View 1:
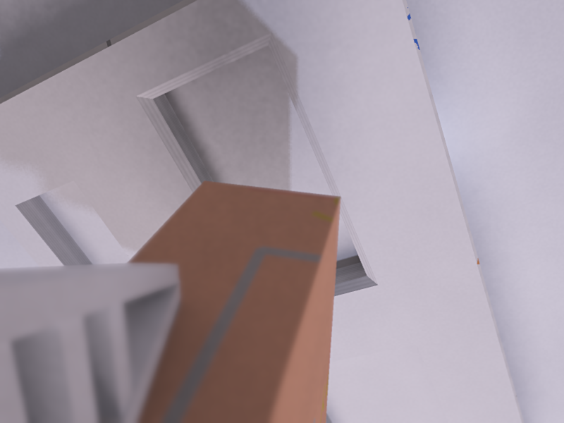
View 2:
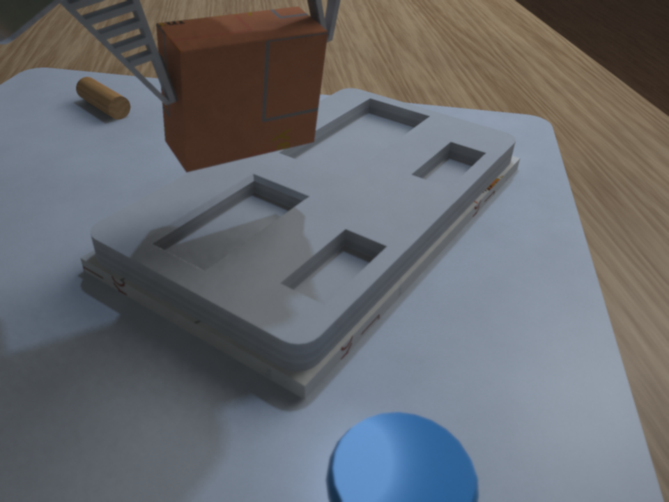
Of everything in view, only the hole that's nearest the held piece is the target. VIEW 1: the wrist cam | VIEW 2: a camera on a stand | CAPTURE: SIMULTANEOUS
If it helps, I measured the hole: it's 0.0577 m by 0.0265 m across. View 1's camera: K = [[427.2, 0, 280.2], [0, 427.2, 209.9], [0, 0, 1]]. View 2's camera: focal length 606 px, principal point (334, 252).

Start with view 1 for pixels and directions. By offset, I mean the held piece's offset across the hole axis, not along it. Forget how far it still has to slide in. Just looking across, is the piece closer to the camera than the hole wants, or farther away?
farther away
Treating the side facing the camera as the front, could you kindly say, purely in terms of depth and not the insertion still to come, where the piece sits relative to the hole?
Behind it
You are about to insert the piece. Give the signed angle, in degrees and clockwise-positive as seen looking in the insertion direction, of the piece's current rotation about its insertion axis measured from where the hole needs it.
+23°
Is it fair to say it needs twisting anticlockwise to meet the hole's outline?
Yes
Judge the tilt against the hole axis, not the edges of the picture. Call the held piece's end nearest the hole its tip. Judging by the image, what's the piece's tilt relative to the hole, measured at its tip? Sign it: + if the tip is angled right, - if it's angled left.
8°
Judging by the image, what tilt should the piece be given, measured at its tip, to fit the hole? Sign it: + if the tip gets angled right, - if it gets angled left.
-8°
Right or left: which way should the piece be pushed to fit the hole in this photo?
It should be pushed to the left.
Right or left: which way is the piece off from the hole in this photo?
It's off to the right.
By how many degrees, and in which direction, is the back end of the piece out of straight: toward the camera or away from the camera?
3°, away from the camera
